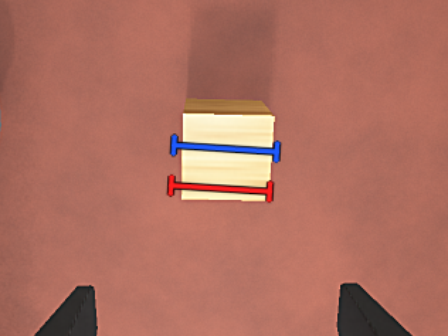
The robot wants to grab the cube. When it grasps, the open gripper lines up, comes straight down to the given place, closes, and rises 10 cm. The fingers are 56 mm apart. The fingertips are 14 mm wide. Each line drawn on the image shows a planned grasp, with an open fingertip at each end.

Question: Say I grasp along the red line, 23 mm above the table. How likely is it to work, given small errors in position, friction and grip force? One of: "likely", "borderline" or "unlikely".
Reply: likely
